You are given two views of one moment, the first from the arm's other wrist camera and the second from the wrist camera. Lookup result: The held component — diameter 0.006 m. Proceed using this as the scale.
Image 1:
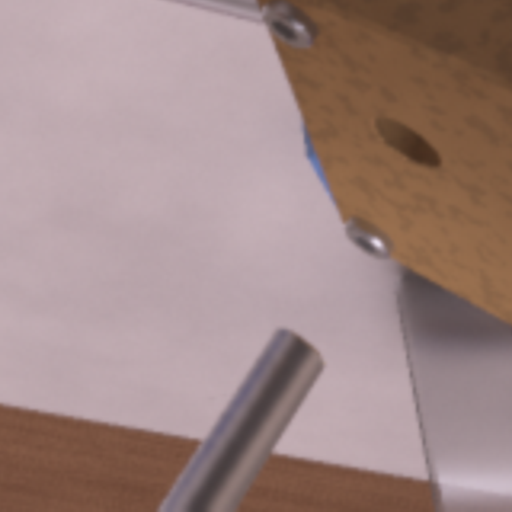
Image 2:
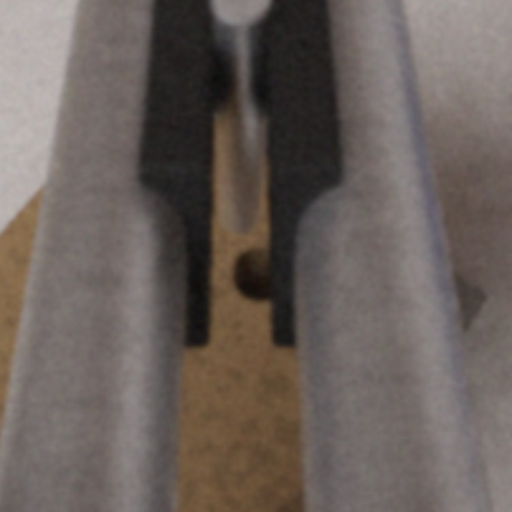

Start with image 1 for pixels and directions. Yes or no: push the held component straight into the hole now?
No. Move the held component 2.1 mm to the left and 2.0 mm nearer to the camera. Then slide it straight in.

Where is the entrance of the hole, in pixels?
(405, 142)

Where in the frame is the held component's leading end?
(301, 344)

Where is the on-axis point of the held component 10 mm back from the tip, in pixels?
(252, 422)

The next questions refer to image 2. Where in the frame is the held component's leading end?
(240, 214)

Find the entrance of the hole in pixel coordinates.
(258, 274)

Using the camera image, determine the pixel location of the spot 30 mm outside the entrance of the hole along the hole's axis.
(261, 209)

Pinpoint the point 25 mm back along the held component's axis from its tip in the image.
(240, 148)

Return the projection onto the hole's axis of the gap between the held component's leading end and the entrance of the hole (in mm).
26.0

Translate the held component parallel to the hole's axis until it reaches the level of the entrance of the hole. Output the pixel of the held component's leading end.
(240, 269)

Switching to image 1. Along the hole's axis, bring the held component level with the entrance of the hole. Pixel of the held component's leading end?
(419, 159)
